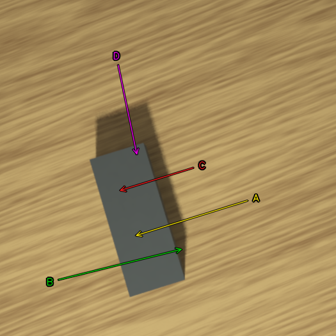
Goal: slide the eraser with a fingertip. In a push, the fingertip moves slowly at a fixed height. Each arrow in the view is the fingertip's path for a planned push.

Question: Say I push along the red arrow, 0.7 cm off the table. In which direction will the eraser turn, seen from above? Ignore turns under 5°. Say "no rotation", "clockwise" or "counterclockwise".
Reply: counterclockwise
